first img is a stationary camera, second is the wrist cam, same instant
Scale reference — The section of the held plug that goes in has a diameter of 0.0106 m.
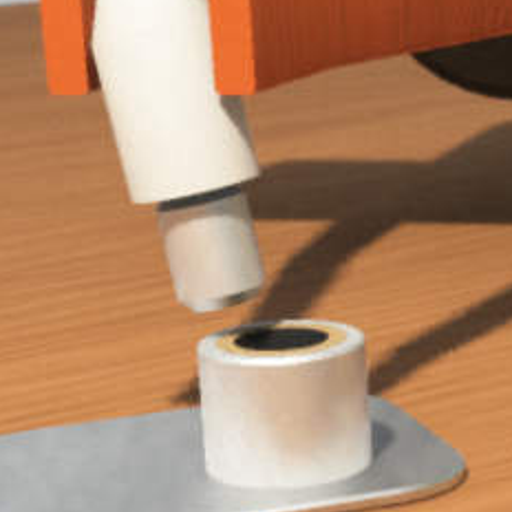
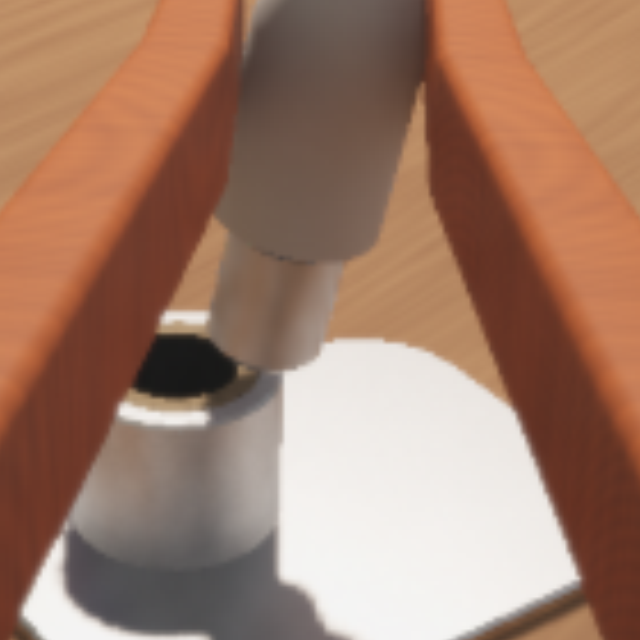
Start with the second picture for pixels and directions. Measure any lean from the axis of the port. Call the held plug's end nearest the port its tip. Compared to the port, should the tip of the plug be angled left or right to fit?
Right.
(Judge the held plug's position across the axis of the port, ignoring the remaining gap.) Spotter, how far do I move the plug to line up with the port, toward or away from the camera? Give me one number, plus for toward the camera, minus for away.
-2.8 mm
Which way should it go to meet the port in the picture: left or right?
Left
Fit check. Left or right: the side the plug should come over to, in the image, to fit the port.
Left
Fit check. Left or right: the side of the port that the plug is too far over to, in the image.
Right
